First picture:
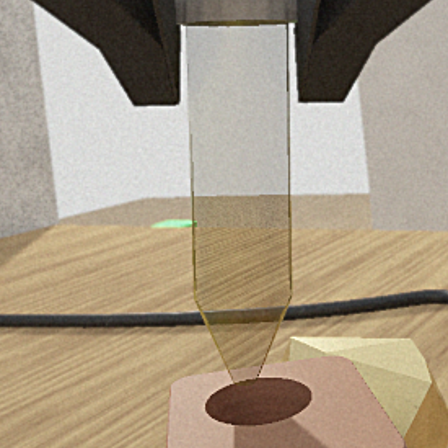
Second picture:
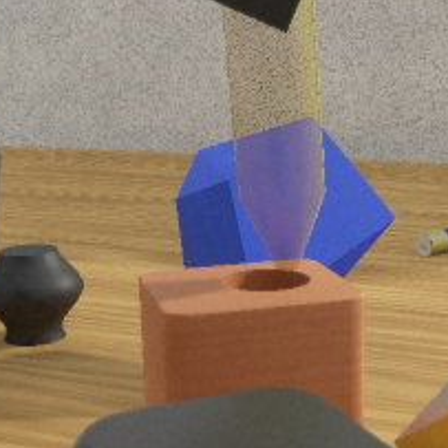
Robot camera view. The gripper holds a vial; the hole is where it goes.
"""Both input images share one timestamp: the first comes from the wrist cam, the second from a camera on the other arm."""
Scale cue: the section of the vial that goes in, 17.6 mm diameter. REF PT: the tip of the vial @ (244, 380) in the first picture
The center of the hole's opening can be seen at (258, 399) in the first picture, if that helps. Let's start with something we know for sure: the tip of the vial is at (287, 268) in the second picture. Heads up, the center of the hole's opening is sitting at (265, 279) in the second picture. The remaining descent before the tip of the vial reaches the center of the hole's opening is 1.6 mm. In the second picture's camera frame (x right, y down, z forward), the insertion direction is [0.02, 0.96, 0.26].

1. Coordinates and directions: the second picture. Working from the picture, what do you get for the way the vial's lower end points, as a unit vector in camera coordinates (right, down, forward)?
[0.08, 0.93, 0.36]

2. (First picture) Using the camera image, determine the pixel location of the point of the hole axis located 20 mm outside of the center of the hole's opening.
(245, 285)

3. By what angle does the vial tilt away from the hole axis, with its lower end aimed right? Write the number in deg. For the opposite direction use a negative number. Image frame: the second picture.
3

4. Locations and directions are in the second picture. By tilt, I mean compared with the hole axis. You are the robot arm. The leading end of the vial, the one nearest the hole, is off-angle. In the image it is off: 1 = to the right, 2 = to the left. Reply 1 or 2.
1

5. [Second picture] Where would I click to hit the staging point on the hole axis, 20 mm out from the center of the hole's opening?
(263, 183)

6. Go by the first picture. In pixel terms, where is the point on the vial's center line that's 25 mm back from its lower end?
(241, 245)

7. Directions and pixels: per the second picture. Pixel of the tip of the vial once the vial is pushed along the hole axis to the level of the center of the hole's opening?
(287, 275)

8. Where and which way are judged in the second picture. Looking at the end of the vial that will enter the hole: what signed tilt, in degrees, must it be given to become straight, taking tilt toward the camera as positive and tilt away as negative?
6°

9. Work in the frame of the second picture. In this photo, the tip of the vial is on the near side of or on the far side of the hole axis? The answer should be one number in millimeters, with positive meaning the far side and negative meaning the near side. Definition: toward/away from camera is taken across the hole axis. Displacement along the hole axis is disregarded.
3.2

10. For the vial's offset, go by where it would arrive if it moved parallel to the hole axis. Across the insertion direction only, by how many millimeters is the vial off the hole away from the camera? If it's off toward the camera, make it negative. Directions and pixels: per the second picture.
+3.2 mm

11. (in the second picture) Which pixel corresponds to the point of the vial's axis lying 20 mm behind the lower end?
(280, 175)

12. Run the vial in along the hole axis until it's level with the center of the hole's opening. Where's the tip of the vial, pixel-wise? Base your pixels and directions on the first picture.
(245, 388)

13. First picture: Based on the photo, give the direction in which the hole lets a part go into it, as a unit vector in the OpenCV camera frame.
[0.11, 0.99, 0.03]

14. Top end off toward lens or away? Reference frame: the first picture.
toward

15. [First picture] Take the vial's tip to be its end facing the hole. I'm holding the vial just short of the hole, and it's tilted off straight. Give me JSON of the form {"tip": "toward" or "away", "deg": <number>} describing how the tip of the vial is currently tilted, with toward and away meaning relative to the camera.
{"tip": "away", "deg": 5}
